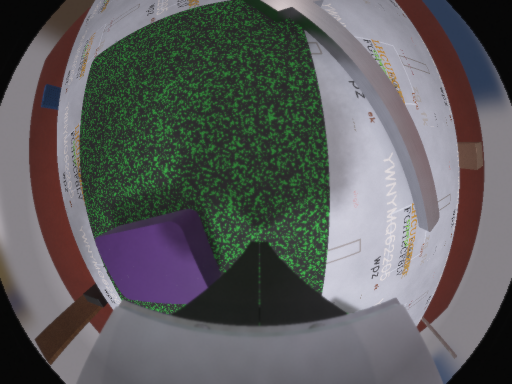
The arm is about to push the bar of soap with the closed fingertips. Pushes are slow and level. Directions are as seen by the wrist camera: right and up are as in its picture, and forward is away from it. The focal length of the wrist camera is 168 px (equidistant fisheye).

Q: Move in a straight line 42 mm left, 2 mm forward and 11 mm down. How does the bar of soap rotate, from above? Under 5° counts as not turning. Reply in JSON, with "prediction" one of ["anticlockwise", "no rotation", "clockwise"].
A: {"prediction": "no rotation"}

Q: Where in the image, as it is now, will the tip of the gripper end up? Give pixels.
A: (195, 255)

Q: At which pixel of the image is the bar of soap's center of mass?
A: (151, 261)

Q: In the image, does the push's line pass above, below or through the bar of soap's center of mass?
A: Through it

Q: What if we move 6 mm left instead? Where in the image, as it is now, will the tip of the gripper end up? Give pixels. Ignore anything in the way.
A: (249, 243)

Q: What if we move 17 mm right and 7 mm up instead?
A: (286, 232)
